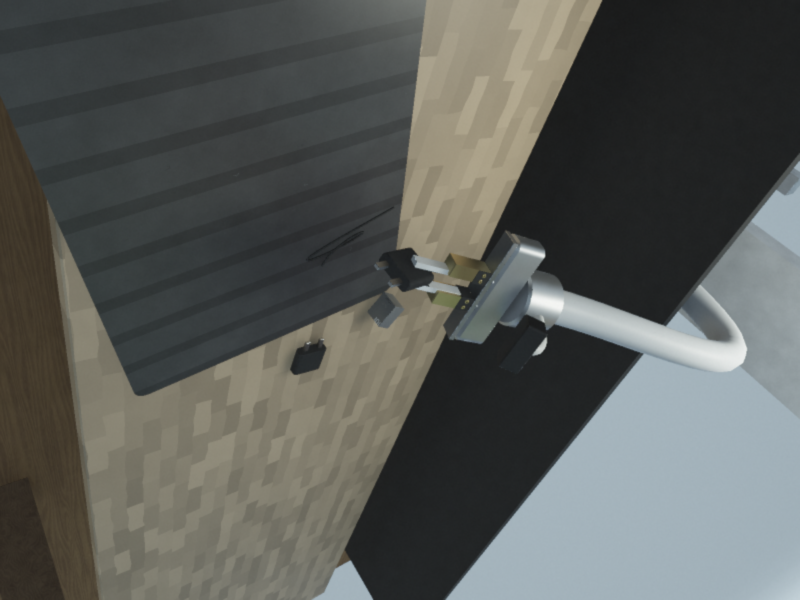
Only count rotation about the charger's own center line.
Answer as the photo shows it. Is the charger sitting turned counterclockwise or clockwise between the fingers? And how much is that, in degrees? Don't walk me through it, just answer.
9 degrees clockwise
